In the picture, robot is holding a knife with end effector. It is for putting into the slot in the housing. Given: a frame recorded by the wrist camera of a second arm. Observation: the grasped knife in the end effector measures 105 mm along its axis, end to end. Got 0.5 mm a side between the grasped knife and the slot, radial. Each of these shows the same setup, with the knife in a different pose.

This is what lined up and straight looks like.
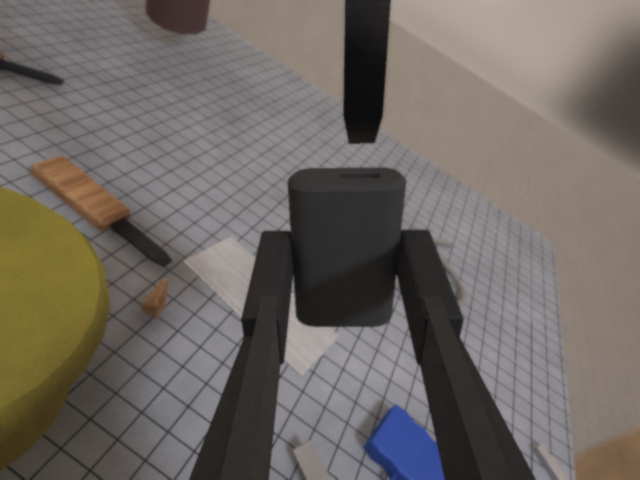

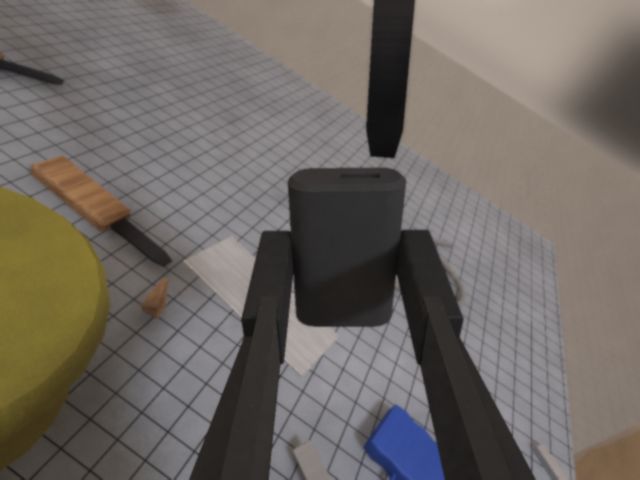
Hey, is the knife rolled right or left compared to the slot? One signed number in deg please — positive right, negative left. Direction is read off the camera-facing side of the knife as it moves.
-15.7

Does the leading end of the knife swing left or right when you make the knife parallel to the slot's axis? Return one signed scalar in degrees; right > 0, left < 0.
0.6

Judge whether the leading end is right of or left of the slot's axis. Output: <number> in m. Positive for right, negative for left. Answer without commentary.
0.0062
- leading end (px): [382, 157]

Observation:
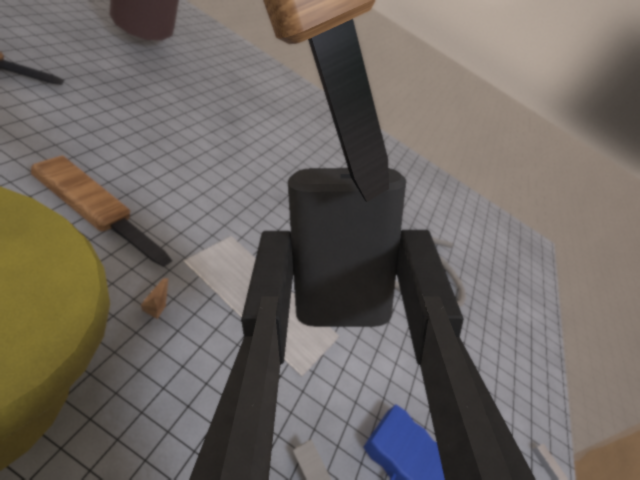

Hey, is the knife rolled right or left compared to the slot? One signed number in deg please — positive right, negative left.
30.7

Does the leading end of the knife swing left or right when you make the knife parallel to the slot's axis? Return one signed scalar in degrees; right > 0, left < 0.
-17.0

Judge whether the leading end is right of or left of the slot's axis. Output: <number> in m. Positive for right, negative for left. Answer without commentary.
0.0049
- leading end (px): [377, 194]
